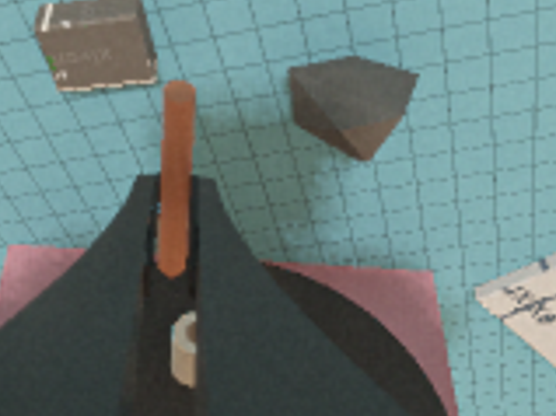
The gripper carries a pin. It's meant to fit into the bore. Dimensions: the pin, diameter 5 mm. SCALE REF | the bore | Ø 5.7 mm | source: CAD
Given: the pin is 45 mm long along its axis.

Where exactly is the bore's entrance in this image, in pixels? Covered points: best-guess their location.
(198,332)
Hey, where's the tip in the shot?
(171,273)
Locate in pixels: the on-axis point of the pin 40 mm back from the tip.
(178,117)
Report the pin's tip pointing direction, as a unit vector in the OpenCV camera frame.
[-0.06, 0.68, 0.73]
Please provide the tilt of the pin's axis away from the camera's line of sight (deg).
36°
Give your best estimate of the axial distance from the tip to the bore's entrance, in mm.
25 mm
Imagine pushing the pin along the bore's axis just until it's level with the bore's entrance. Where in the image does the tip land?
(167,344)
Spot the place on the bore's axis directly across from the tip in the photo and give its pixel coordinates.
(205,262)
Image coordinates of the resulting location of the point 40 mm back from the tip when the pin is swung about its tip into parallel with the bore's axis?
(180,117)
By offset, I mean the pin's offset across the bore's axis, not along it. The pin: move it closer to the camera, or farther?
Farther
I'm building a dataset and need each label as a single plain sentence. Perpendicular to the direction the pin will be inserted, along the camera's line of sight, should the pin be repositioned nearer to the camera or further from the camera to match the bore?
It should be repositioned further from the camera.
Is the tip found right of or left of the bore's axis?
Left
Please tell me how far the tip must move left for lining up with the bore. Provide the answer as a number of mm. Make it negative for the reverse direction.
-6
